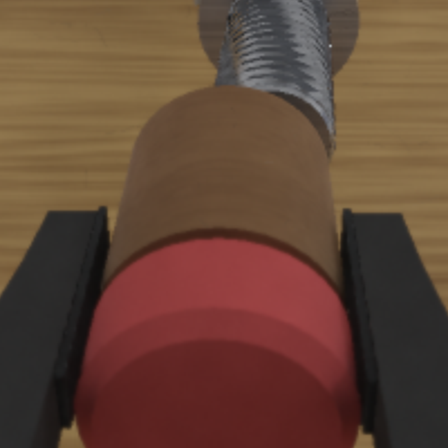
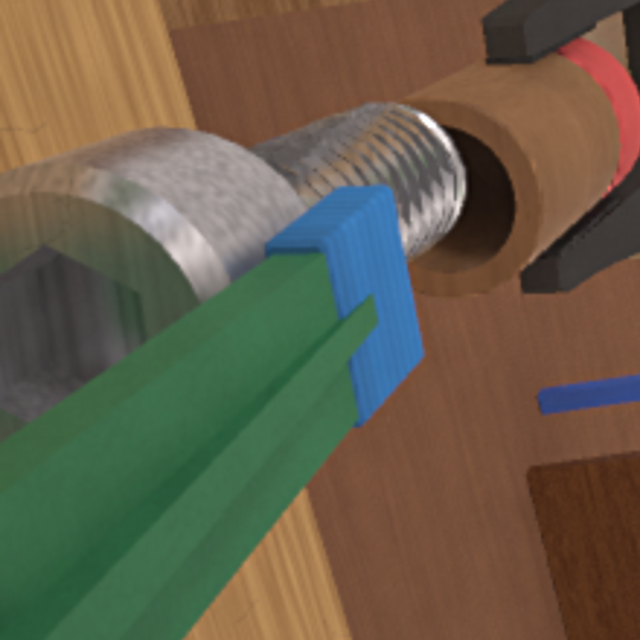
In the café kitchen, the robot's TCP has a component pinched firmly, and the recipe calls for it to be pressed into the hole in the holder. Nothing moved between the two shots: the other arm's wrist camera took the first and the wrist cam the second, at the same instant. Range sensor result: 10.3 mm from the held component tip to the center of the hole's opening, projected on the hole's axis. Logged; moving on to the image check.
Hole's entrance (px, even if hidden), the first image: (229, 173)
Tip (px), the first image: (270, 144)
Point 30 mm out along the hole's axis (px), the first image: (233, 80)
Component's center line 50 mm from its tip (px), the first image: (278, 17)
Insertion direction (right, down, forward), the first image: [-0.03, 0.50, -0.87]
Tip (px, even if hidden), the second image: (391, 178)
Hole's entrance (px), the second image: (441, 199)
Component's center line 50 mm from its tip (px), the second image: (159, 297)
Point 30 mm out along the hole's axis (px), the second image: (332, 274)
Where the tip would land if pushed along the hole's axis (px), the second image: (426, 157)
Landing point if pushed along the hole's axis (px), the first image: (270, 180)
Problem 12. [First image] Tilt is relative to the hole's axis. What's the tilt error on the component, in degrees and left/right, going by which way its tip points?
2.6° left
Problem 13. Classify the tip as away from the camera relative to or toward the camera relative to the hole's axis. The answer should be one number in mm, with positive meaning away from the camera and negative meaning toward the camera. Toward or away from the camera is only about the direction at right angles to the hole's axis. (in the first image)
1.1
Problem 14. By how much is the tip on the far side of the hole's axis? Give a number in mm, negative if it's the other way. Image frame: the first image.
1.1
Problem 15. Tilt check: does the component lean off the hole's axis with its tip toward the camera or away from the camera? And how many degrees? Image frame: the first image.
Away, 0.6 deg
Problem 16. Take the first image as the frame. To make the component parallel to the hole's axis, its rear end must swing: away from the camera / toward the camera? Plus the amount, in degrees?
Away, 0.6 deg
